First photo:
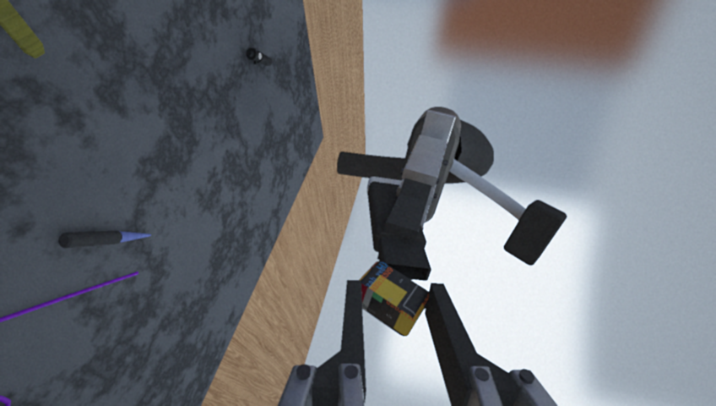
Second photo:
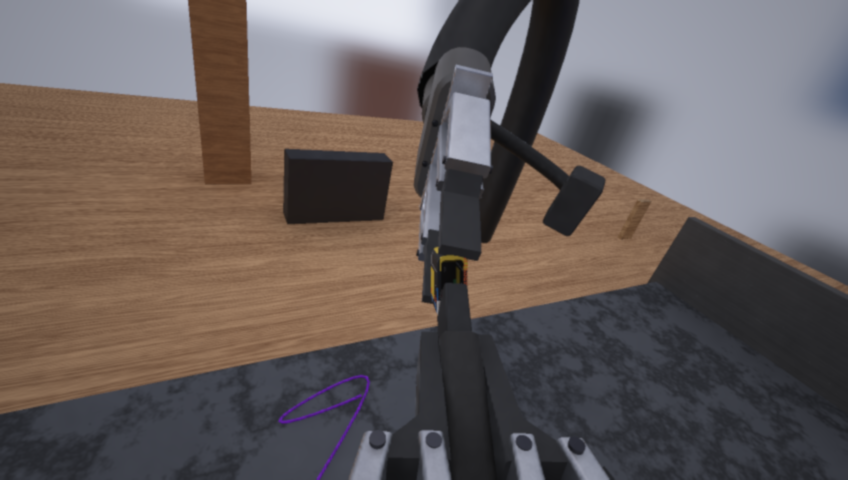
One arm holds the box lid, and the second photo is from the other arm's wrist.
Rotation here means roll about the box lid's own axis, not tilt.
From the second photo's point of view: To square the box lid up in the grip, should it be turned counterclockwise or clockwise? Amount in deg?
clockwise, 10 degrees
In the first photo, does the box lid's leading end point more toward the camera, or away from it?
away
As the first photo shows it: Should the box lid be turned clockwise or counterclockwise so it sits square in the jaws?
counterclockwise
